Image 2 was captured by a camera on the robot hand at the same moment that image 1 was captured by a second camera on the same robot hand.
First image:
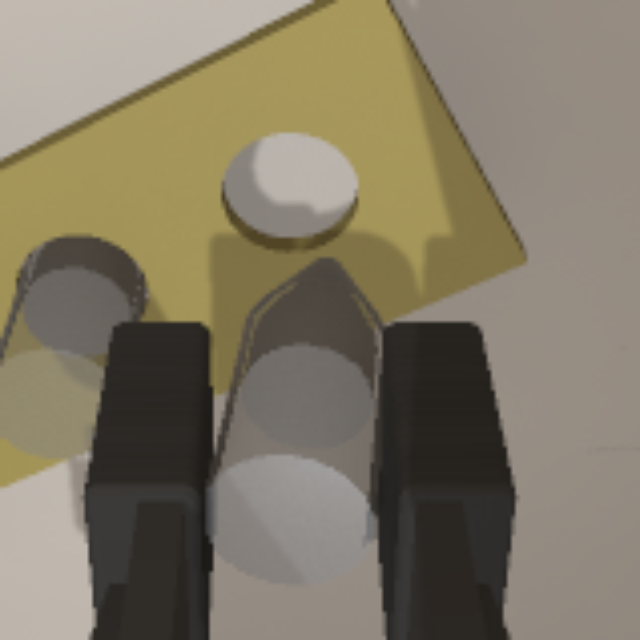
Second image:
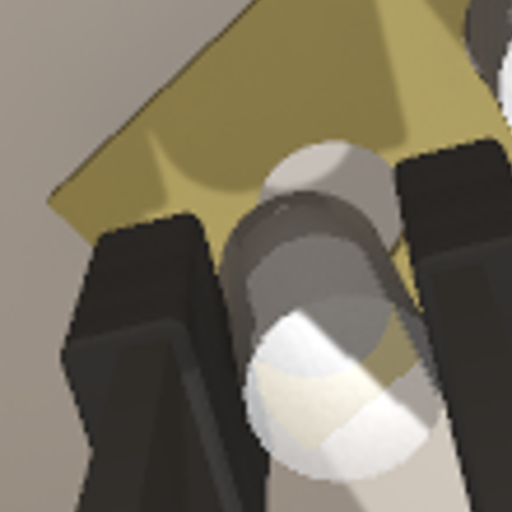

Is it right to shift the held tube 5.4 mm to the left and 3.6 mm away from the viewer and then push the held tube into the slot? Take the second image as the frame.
No. That move goes the wrong way. Swing the held tube's tail end 5° to the left, pivoting on its tip. Move the held tube 5.4 mm to the right and 3.6 mm away from the viewer. Then guide it straight in.
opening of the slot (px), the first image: [290, 194]
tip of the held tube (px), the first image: [326, 271]
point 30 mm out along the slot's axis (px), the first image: [286, 326]
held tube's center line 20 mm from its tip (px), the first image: [311, 366]
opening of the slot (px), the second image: [332, 216]
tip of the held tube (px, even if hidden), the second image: [286, 225]
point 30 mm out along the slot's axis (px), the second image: [346, 312]
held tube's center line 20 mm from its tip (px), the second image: [308, 286]
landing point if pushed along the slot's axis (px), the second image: [283, 192]
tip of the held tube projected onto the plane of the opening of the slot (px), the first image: [326, 223]
